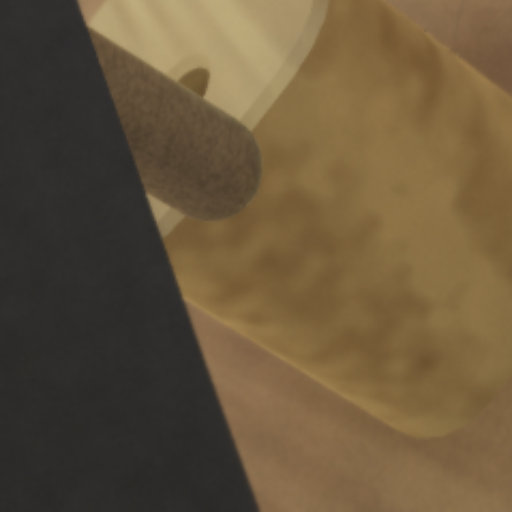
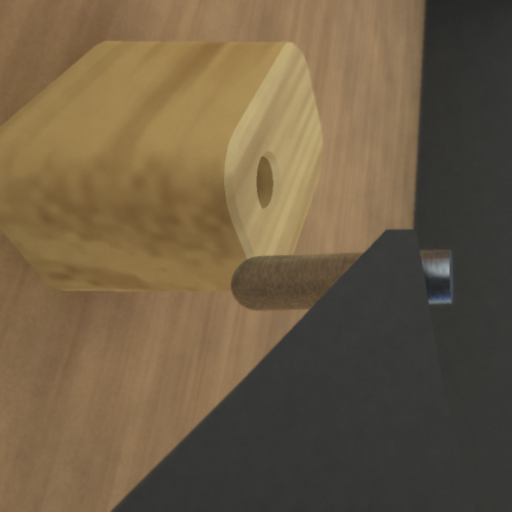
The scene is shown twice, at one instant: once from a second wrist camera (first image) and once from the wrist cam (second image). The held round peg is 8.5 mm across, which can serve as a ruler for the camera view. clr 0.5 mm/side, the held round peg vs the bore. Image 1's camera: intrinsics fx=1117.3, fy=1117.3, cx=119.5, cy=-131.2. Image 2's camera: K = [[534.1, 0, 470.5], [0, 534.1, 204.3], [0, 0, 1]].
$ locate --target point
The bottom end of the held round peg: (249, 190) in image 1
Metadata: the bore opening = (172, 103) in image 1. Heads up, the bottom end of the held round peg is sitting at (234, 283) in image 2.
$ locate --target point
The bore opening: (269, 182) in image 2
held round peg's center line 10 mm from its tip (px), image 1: (149, 129)
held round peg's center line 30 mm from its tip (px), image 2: (427, 277)
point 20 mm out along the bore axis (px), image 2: (379, 183)
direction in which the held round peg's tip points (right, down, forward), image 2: [-1.00, 0.03, 0.02]
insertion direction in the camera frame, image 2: [-1.00, -0.01, 0.00]
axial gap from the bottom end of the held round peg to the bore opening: 0 mm
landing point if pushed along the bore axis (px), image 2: (232, 283)
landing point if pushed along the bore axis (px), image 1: (251, 191)
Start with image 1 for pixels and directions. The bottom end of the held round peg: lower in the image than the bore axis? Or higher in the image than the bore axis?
lower
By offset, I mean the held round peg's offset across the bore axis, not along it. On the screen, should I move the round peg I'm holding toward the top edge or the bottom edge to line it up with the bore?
top
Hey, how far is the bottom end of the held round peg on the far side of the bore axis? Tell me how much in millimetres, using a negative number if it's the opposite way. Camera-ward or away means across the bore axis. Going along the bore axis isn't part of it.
-22
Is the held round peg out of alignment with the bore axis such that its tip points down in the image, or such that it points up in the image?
up
